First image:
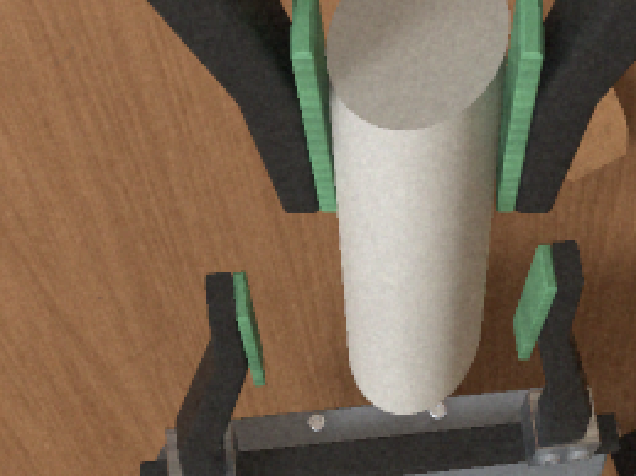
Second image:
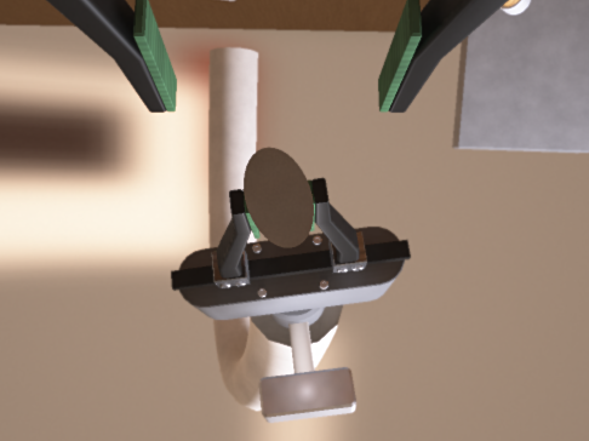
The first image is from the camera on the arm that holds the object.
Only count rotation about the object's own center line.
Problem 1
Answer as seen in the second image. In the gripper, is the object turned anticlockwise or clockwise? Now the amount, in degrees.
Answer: Anticlockwise, 11 degrees

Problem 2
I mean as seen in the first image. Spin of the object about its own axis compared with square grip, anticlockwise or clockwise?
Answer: Clockwise

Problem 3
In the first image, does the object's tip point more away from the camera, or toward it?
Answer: Away
